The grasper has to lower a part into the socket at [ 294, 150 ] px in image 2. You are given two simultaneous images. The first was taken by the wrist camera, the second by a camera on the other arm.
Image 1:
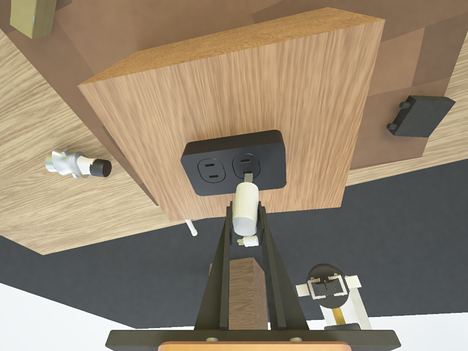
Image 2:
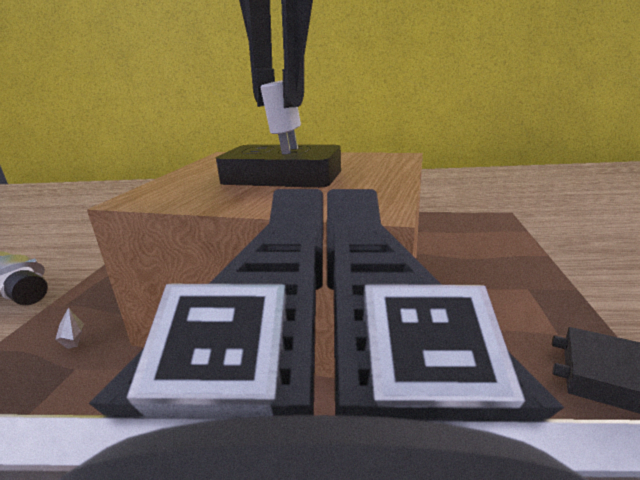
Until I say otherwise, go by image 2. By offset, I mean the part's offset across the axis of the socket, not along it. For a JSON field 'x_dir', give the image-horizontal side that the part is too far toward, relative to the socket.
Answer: left
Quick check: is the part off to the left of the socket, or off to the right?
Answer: It's off to the left.
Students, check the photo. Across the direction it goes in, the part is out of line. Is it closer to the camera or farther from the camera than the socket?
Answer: Closer
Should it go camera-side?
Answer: No.
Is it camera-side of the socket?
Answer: Yes.
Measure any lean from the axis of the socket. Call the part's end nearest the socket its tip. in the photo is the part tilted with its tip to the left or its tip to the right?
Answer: right
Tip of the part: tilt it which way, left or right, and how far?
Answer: 6° to the left
